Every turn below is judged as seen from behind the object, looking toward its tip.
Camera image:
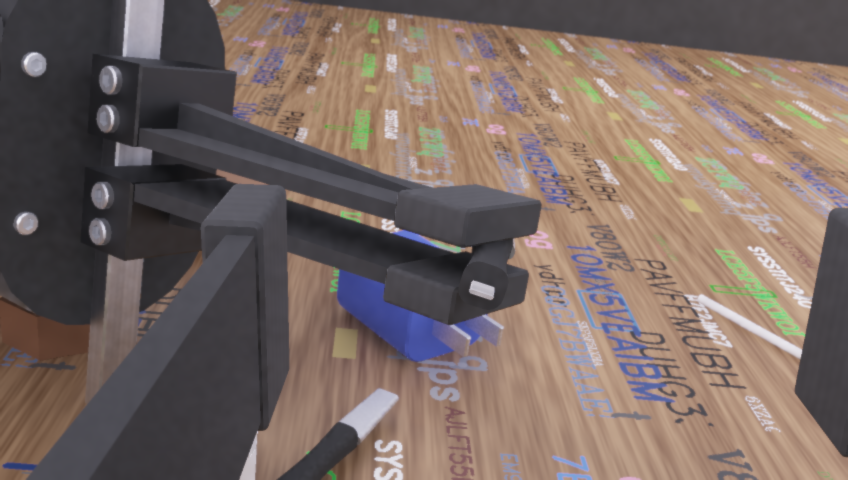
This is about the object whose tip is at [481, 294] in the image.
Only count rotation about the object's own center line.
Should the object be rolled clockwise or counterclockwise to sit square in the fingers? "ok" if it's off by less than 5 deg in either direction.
Clockwise

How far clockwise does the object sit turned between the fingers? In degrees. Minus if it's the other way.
-9
